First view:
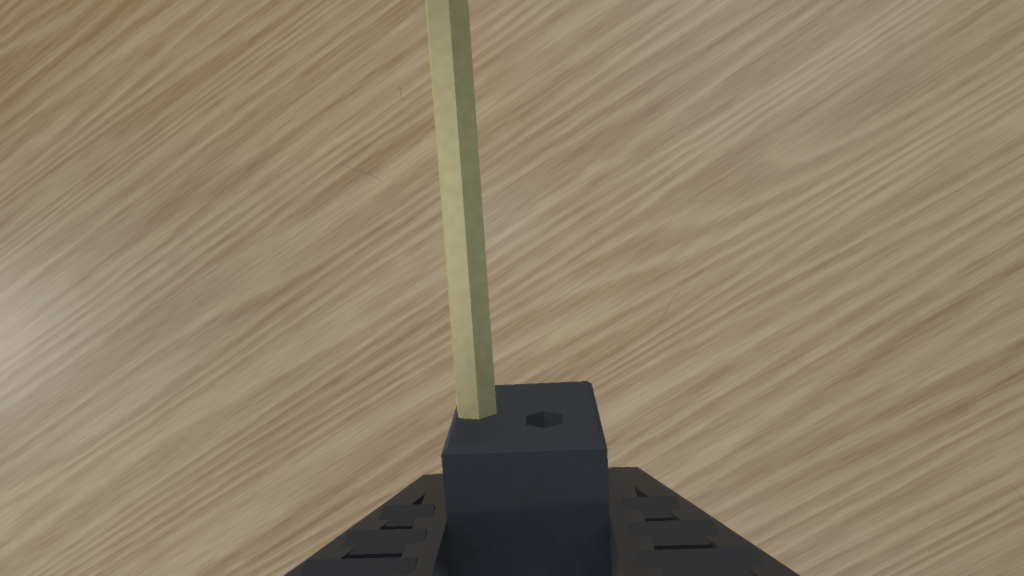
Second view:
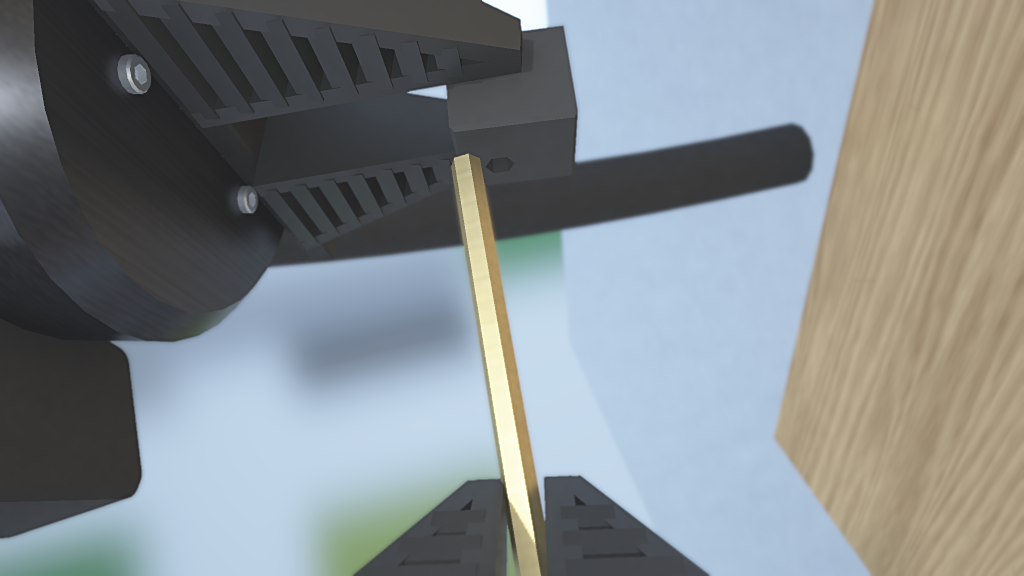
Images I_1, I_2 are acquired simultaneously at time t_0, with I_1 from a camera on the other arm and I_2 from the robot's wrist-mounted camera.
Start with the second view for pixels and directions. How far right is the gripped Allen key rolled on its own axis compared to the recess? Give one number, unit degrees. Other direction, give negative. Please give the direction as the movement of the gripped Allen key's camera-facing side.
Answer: -12

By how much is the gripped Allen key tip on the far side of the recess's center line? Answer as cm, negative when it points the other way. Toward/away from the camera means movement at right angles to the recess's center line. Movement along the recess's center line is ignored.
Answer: -0.64

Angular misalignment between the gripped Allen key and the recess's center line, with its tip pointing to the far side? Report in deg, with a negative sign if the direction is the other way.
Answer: 0

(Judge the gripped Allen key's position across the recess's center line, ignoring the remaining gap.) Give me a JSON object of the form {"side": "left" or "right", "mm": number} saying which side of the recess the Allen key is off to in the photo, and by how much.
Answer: {"side": "left", "mm": 5.1}

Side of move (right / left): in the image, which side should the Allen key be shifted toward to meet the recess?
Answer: Right

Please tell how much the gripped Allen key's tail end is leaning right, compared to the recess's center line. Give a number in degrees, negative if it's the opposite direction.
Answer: 4

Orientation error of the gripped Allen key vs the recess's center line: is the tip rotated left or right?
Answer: Left
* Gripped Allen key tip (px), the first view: (476, 414)
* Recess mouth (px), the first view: (544, 419)
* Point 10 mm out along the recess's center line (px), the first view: (539, 330)
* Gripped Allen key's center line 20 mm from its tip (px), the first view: (462, 215)
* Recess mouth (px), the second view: (500, 165)
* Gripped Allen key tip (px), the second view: (465, 161)
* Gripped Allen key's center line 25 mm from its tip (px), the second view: (492, 324)
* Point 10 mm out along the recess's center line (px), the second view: (506, 222)
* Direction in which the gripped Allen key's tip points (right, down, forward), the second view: [-0.16, -0.91, 0.38]
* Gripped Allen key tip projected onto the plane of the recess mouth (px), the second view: (463, 144)
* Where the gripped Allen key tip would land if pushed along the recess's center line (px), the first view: (479, 441)
